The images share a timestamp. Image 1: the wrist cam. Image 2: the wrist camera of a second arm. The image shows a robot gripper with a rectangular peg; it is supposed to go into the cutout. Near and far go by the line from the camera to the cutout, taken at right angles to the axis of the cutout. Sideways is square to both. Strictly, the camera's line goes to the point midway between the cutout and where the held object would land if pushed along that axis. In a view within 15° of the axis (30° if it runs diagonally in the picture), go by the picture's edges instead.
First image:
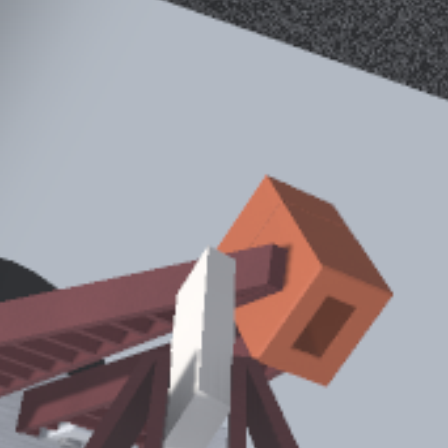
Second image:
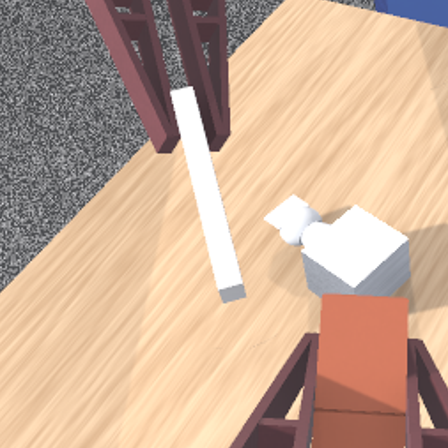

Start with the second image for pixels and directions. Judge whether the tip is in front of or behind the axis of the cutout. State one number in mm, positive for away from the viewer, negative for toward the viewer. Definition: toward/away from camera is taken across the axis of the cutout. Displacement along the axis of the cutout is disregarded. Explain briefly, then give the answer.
The second image: tip at x=232, y=293, cutout at x=364, y=309
The first image: tip at x=206, y=277, cutout at x=324, y=328
Let g be the gap along the axis, d the offset away from the second image's camera, and s the offset to the right in the second image
s ≈ -23.5 mm
In the second image it looks 1.4 mm out along the axis: 0.97 g - 0.25 d - 0.02 s = 1.4
In the first image it looks -11.0 mm across the axis (right is positive): 0.81 d + 0.59 s = -11.0
Solving: g = 1.9 mm, d = 3.5 mm
Answer: 3.5
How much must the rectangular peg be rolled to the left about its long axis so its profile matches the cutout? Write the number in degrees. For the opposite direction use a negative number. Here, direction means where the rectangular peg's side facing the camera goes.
1
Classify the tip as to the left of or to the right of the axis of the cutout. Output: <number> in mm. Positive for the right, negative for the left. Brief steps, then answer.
Tip at x=232, y=293, cutout at x=364, y=309
Gap along the axis ≈ 1.9 mm
Pushed straight in, it lands at x=231, y=303
Its miss has a component of 133.1 px to the left
Scale that way ≈ 5.65 px/mm
Offset = 133.1 / 5.65 = 23.6 mm
Answer: -23.6
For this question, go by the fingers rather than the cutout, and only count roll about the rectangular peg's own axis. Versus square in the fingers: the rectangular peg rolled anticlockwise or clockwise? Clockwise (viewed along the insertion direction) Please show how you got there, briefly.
Across its tip, its midline runs from x=220, y=297 to x=244, y=290
Square in the fingers, that would run from x=221, y=295 to x=244, y=292
So it's rolled about 26° clockwise
Answer: clockwise
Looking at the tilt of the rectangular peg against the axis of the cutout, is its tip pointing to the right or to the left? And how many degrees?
right, 20 degrees
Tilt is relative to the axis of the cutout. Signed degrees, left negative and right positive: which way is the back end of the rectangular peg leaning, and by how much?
-20°
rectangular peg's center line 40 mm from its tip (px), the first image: x=196, y=422
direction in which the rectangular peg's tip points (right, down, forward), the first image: [0.05, -0.26, 0.97]
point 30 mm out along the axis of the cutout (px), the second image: x=371, y=153
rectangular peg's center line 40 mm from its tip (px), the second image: x=186, y=105
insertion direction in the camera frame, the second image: [-0.06, 0.89, -0.44]
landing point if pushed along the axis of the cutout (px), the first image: x=202, y=269
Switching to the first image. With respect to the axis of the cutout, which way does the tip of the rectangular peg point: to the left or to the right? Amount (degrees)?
right, 11 degrees
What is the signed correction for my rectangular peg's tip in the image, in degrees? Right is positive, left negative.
-11°
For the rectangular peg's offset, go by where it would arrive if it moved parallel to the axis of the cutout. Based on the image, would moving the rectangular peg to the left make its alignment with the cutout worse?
Yes
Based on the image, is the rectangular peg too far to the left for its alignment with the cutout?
Yes
